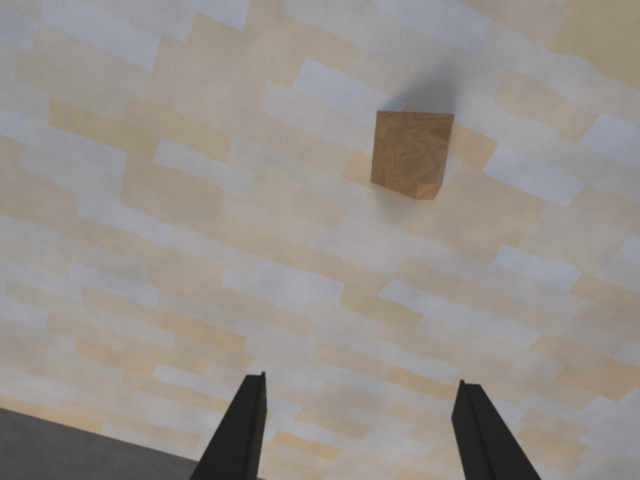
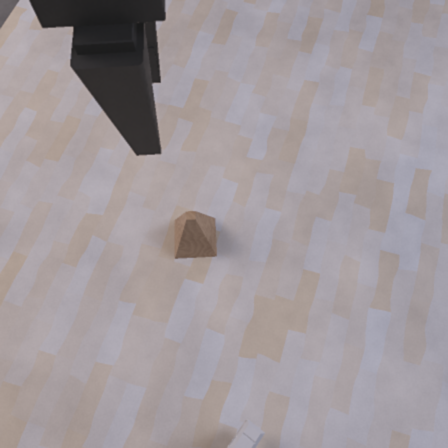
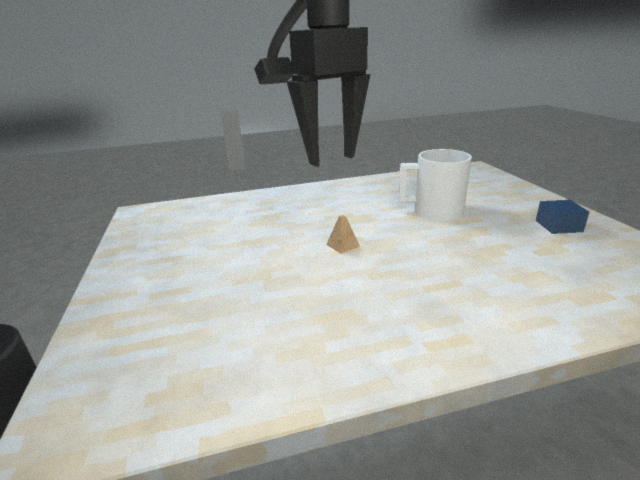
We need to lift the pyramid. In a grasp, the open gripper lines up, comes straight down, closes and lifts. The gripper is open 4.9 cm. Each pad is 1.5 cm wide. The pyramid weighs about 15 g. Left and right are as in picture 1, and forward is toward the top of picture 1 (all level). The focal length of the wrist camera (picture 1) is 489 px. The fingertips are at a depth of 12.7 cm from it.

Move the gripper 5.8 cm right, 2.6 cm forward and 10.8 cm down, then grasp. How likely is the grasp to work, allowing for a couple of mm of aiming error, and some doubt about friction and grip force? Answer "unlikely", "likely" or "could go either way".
unlikely

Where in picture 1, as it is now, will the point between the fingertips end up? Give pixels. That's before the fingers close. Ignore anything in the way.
(492, 150)

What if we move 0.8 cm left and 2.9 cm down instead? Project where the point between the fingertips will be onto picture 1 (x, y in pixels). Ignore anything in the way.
(330, 321)

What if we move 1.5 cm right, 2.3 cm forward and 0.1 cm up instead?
(429, 331)

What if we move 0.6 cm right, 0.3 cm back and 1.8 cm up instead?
(389, 467)

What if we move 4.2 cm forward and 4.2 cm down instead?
(361, 179)
